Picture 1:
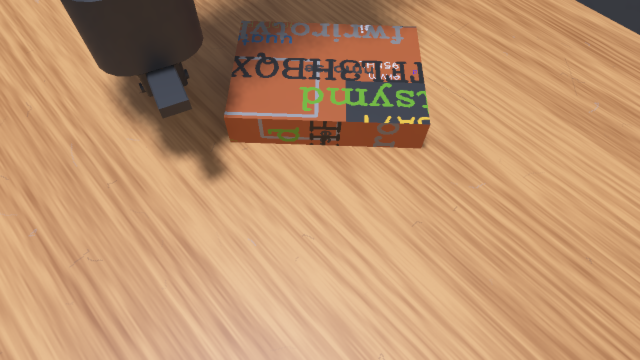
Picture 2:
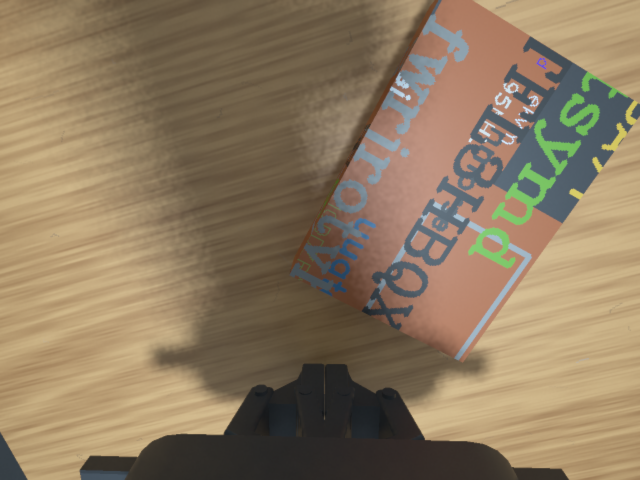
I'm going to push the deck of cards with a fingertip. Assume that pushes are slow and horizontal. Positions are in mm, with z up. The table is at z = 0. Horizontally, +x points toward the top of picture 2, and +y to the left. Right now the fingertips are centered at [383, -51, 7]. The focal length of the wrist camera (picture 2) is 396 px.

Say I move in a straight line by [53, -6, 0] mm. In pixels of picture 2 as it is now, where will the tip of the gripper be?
[342, 253]

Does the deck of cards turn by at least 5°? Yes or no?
Yes
